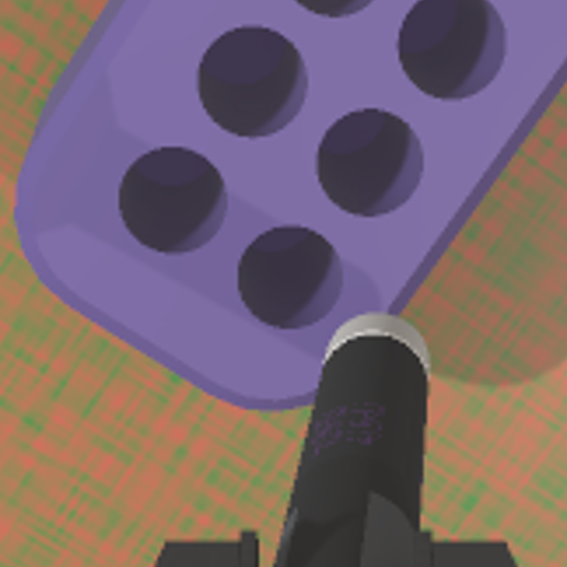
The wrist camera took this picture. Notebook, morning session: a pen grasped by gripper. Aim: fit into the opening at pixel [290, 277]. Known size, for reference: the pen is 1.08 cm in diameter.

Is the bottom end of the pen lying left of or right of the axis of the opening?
right
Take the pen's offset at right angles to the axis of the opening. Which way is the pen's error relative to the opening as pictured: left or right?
Right
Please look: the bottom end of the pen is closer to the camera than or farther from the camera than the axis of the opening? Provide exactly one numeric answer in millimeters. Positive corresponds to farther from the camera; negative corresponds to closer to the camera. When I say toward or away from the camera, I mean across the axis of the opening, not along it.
8.9
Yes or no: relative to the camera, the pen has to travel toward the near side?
Yes
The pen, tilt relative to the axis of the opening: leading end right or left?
right
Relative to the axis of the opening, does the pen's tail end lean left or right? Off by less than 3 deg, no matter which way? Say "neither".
left
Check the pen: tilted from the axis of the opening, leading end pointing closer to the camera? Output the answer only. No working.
no
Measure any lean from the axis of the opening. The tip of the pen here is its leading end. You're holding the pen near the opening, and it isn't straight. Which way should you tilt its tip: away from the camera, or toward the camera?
toward
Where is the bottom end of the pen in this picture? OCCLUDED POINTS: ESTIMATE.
(377, 361)
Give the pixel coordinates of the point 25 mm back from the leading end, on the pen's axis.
(366, 435)
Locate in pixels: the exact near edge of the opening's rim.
(274, 228)
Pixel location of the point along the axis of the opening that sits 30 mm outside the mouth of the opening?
(310, 358)
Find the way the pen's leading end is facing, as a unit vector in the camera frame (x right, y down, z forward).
[0.03, -0.34, 0.94]
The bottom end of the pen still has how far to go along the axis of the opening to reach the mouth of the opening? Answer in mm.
Can't tell exactly when looking along the axis: roughly 1 to 22 mm. A side view would help.
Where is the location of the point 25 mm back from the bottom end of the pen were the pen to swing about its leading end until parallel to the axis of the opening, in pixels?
(406, 439)
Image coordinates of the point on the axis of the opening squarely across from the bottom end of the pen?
(295, 298)
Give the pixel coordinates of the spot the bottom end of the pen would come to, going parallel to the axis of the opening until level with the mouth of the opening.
(369, 337)
